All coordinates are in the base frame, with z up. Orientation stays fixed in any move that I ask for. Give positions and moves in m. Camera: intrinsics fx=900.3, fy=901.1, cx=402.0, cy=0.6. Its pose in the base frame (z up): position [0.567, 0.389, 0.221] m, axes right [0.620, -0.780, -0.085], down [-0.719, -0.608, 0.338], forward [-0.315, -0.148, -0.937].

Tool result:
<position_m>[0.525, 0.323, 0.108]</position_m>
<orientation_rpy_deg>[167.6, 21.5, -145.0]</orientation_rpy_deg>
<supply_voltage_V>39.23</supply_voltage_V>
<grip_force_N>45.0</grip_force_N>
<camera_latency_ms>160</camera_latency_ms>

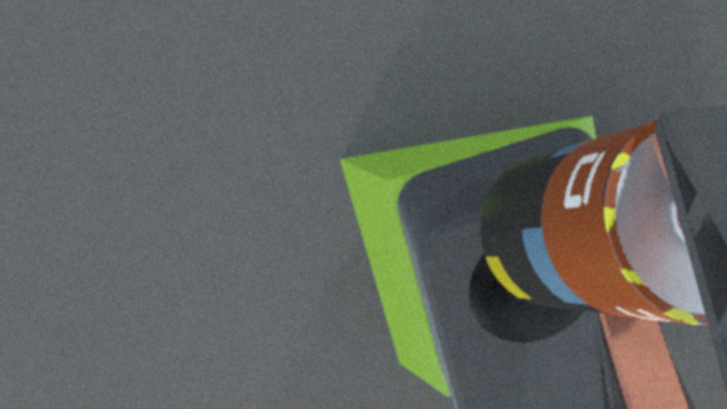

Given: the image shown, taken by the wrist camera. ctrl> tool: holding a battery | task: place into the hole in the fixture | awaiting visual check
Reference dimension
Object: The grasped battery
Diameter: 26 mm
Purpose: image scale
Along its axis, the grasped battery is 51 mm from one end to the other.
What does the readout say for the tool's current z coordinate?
0.108
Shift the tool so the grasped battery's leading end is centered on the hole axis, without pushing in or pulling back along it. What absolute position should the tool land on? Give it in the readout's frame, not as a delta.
[0.511, 0.309, 0.109]
